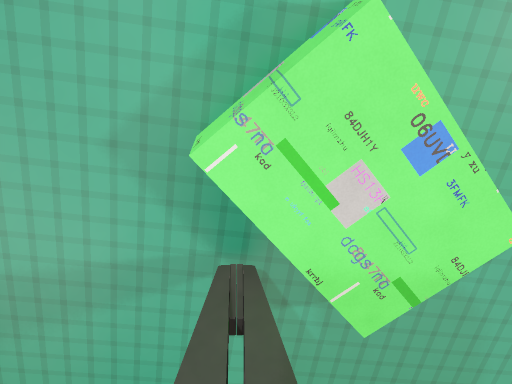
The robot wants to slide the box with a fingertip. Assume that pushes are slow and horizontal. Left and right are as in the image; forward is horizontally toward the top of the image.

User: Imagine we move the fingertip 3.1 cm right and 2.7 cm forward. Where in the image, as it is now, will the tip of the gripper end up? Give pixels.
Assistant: [317, 210]

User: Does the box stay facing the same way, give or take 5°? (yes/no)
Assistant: yes
